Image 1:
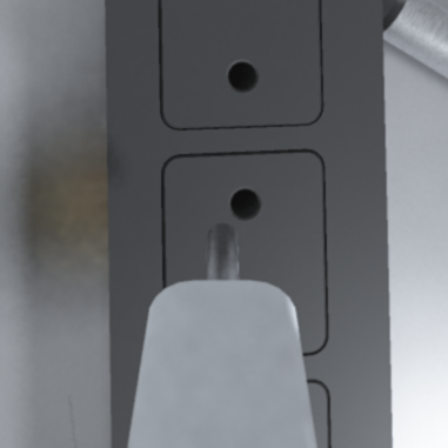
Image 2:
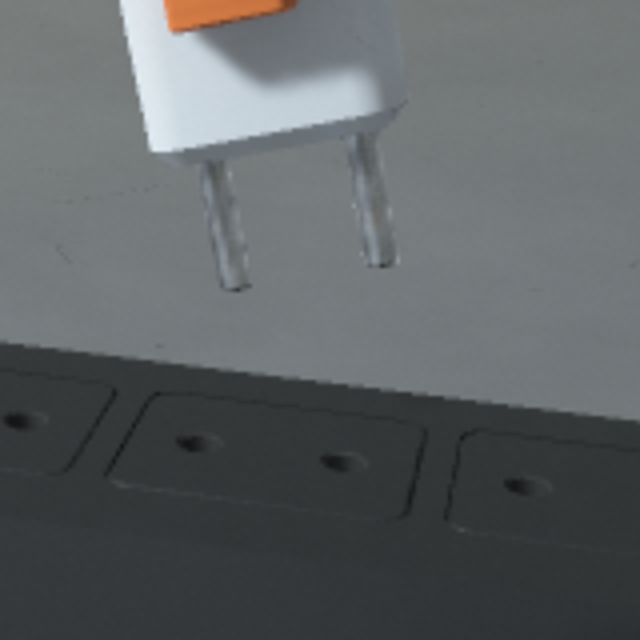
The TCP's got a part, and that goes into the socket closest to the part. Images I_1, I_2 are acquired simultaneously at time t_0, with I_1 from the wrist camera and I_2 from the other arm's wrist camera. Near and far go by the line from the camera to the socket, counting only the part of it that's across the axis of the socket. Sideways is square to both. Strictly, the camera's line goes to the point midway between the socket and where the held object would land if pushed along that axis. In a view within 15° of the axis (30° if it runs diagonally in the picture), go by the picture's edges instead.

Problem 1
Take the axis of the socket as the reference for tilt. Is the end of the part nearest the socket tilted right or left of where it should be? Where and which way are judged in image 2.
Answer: right

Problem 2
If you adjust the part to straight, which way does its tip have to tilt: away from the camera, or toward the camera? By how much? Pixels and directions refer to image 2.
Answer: Away from the camera, 10 degrees

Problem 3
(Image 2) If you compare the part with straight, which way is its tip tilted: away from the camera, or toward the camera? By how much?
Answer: Toward the camera, 10 degrees

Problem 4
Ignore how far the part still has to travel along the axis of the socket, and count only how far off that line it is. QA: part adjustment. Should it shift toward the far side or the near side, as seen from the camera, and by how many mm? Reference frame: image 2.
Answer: Near side, 6.8 mm

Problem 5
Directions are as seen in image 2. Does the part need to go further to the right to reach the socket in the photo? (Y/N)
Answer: N
